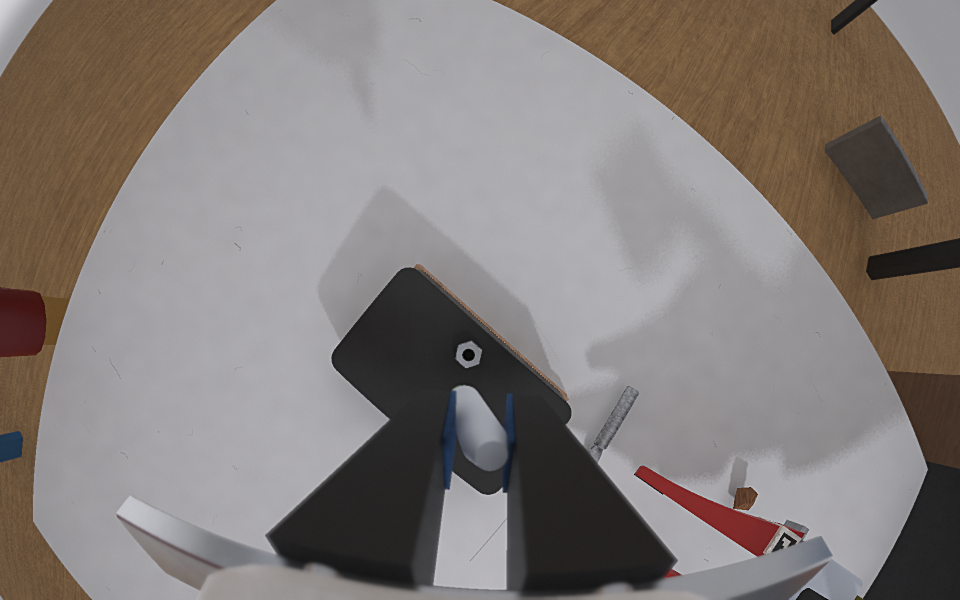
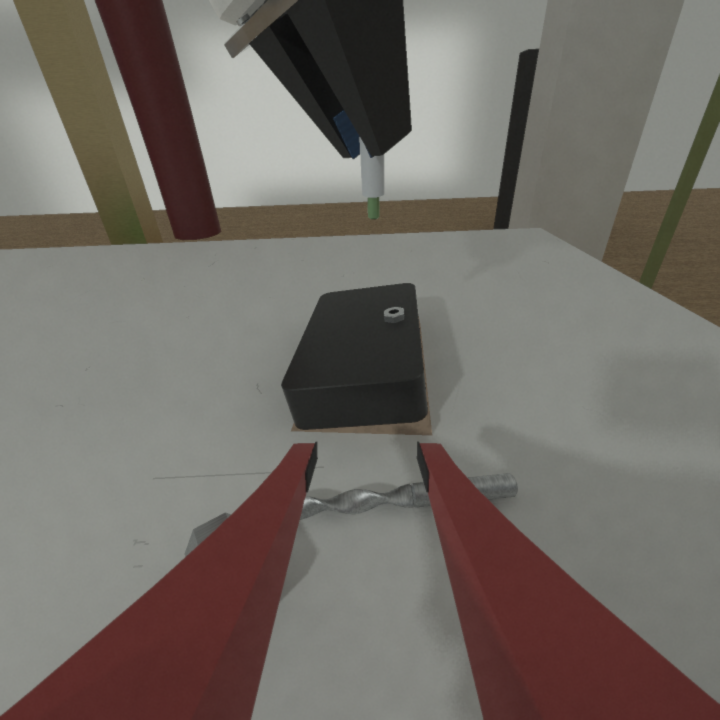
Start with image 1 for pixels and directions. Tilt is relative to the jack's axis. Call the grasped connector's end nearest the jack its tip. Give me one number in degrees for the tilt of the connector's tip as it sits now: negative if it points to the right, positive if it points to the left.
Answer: +12°
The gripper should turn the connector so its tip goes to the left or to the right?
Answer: So the tip goes to the right.
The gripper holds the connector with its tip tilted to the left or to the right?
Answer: The tip is tilted to the left.
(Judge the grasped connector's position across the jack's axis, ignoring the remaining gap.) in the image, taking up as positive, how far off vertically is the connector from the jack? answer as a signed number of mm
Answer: -4.3 mm
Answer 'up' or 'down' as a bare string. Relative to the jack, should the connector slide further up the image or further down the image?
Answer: up
